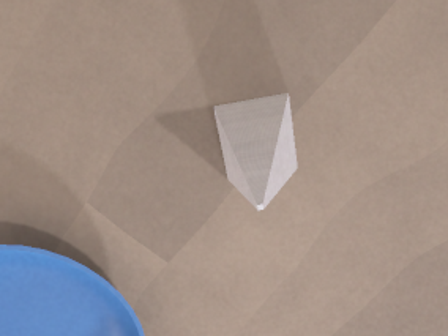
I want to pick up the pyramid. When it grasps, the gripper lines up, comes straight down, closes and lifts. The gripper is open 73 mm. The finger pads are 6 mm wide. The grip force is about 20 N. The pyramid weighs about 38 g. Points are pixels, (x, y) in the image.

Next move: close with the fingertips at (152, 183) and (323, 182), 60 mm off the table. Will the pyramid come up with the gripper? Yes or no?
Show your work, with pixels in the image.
Way in: clear.
The fingers overlap it by 25 mm from their tips.
Width at the pads: 13 mm
Once gripped, the pads press on it about 15° from head-on.
Weight: about 38 g
Center of mass: (257, 153), 0 mm horizontally from the middle of where it's gripped
The pads can hold that.
Answer: Yes
